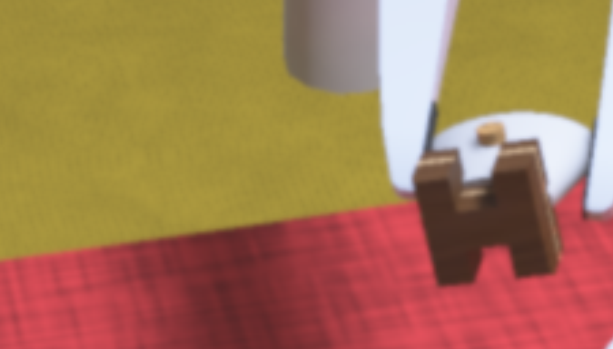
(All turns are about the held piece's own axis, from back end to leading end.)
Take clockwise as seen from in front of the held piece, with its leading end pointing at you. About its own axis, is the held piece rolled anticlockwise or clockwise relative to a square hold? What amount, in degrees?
14.1° anticlockwise
